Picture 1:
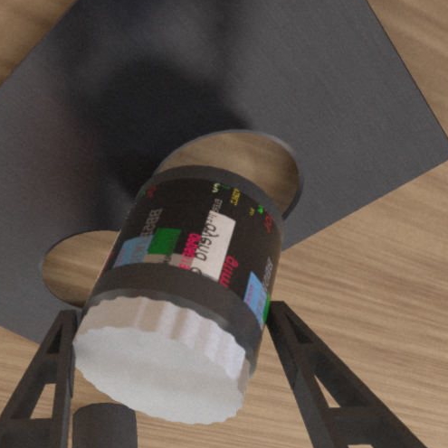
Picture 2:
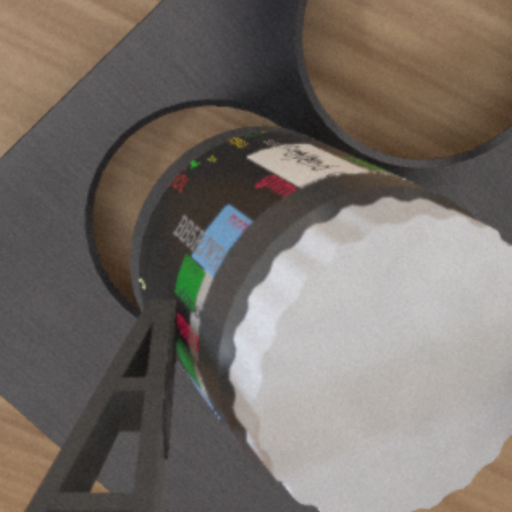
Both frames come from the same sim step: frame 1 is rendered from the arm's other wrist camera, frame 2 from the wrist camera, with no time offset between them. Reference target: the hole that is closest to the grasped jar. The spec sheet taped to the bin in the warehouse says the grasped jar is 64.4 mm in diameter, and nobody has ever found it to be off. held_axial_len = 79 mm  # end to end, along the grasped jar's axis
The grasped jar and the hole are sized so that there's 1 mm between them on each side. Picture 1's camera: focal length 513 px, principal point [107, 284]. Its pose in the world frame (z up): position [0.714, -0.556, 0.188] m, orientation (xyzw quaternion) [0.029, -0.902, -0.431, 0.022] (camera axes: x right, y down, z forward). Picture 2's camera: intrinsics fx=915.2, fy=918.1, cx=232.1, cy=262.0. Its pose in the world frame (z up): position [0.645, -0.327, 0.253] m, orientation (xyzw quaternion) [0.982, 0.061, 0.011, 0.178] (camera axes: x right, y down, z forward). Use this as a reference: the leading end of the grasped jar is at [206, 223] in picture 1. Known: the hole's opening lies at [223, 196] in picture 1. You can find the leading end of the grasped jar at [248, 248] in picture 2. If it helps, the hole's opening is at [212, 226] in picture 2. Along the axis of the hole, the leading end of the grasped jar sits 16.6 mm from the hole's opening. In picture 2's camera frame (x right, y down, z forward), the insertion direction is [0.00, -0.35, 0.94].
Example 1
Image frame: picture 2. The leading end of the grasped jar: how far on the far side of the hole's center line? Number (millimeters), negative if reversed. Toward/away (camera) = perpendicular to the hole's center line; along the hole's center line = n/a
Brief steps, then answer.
Picture 2: leading end at [248, 248], hole at [212, 226]
Picture 1: leading end at [206, 223], hole at [223, 196]
Let g be the gap along the axis, d the offset away from picture 2's camera, and s the offset to the right in picture 2
s ≈ 9.7 mm
In picture 2 it looks 4.9 mm out along the axis: 0.31 g + 0.95 d - 0.06 s = 4.9
In picture 1 it looks 9.1 mm out along the axis: 0.68 g - 0.7 d - 0.21 s = 9.1
Solving: g = 16.7 mm, d = 0.3 mm
=> 0.3
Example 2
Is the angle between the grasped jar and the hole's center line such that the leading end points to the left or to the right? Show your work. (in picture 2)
Leading end at [248, 248]
50 mm back along its center line: [337, 318]
If it were straight, that would be at [252, 329]
The difference has a component of 85.6 px to the right
At about 4.78 px/mm, that's 85.6 / 4.78 = 17.9 mm
Its rear end leans asin(17.9 / 50) = 21° that way, so its leading end points to the left
=> Left
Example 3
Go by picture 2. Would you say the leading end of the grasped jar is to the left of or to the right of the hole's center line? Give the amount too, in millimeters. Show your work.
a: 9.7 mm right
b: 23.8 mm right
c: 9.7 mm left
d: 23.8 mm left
Leading end at [248, 248], hole at [212, 226]
Gap along the axis ≈ 16.6 mm
Pushed straight in, it lands at [247, 228]
Its miss has a component of 35.2 px to the right
Scale that way ≈ 3.63 px/mm
Offset = 35.2 / 3.63 = 9.7 mm
=> a
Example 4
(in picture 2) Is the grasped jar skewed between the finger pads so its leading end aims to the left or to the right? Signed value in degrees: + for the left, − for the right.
21
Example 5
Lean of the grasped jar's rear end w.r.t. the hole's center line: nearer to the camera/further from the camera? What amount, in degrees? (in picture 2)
1° nearer
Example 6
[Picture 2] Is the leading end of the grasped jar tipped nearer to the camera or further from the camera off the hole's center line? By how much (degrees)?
1° further
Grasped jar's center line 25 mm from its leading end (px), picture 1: [192, 265]
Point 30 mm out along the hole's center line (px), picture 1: [234, 245]
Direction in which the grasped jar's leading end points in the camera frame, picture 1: [0.34, -0.75, 0.56]
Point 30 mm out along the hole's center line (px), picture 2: [209, 265]
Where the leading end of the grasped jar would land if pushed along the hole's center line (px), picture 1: [201, 197]
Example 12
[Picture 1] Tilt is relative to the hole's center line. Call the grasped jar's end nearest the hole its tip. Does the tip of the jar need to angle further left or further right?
Further left
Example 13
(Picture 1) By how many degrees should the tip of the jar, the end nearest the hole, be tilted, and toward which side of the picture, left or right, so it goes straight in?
21° to the left
